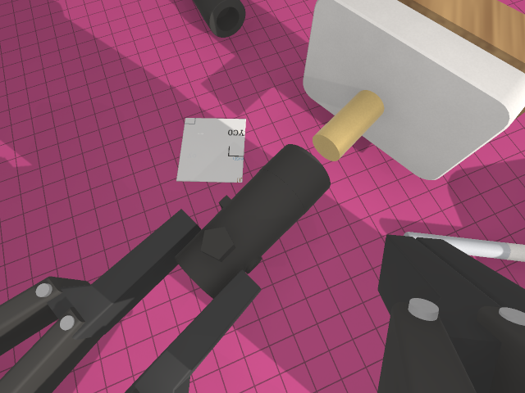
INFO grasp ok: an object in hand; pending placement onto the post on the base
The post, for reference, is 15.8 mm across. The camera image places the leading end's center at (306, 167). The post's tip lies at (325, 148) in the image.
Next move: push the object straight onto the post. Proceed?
Yes. It's lined up and straight, so push it straight on.
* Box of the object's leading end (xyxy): [284, 143, 330, 189]
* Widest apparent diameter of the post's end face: 34 px
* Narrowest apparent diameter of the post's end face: 17 px
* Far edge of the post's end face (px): (320, 153)
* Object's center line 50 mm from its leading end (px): (226, 247)
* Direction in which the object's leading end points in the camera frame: [0.69, -0.68, 0.24]
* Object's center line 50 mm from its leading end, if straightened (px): (226, 247)
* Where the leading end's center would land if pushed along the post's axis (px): (325, 148)
